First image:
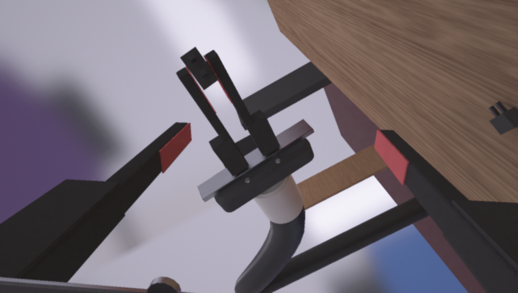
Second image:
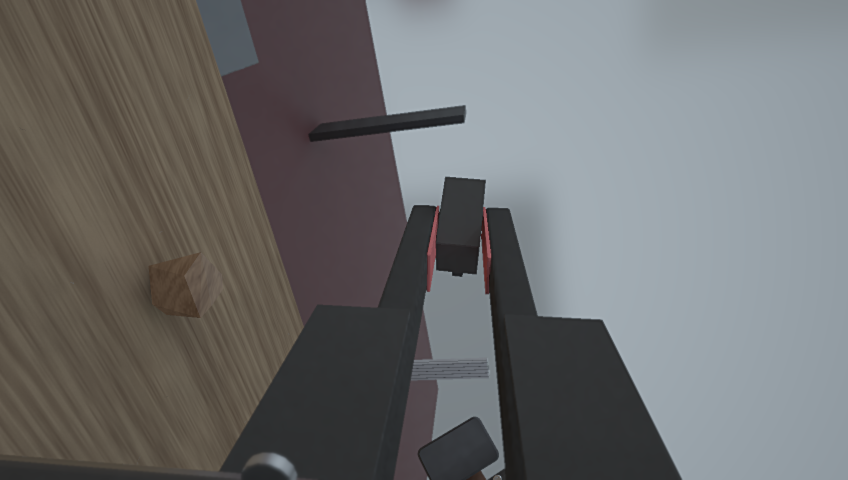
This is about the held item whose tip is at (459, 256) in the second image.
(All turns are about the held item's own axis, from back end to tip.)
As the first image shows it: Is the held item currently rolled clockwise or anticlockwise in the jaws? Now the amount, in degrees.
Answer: Anticlockwise, 4°
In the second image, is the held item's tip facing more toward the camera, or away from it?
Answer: Away
